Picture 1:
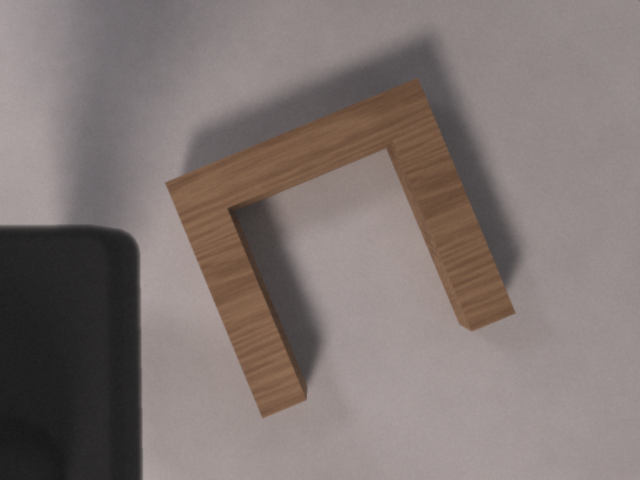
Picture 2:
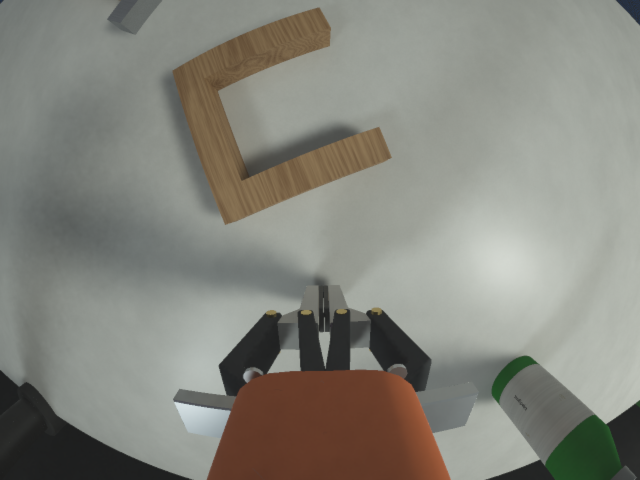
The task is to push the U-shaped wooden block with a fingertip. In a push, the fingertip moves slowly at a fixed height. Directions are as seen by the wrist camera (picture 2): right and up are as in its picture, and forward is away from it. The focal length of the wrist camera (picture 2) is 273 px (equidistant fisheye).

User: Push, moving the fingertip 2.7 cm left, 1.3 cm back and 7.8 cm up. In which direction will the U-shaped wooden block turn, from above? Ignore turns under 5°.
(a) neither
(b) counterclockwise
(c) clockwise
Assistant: a

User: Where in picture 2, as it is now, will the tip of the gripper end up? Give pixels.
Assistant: [273, 155]

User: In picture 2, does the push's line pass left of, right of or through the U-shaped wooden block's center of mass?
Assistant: Through it
